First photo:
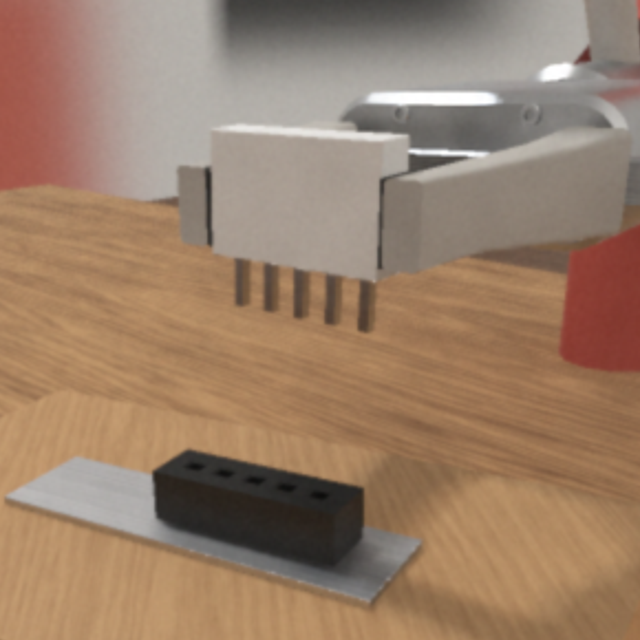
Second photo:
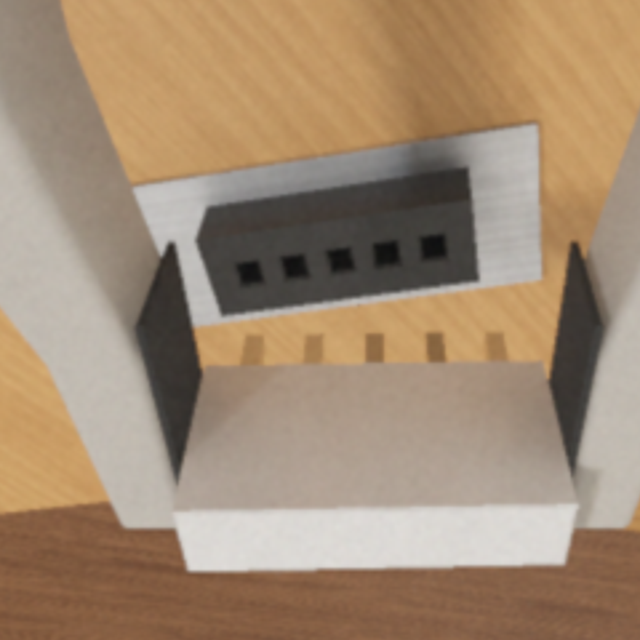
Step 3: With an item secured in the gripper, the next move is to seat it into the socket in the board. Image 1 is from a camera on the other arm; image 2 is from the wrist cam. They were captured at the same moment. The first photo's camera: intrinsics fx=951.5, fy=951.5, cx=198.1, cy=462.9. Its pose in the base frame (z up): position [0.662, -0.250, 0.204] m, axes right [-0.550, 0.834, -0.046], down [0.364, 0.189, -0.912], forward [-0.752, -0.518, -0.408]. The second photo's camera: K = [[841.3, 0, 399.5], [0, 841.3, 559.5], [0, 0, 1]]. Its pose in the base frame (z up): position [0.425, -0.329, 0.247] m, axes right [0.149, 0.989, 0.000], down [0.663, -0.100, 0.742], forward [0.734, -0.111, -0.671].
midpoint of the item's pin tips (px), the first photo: (301, 317)
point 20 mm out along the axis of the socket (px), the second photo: (333, 326)
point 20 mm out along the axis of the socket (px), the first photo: (253, 395)
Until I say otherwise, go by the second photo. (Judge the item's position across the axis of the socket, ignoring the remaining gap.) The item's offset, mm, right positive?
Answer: 6.0 mm
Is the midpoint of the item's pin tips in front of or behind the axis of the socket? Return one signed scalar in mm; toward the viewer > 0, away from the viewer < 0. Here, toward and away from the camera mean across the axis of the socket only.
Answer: 8.9
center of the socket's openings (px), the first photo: (255, 479)
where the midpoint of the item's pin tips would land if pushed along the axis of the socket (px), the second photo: (379, 214)
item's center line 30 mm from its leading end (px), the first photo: (304, 169)
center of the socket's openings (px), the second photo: (340, 261)
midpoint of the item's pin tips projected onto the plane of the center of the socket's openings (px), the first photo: (301, 474)
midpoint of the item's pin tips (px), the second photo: (374, 340)
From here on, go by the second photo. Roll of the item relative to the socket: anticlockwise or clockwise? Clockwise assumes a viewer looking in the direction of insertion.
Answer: clockwise
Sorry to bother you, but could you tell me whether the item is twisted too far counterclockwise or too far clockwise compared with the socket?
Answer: Clockwise
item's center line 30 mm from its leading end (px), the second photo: (376, 494)
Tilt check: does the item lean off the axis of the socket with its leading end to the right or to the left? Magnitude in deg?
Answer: left, 1°
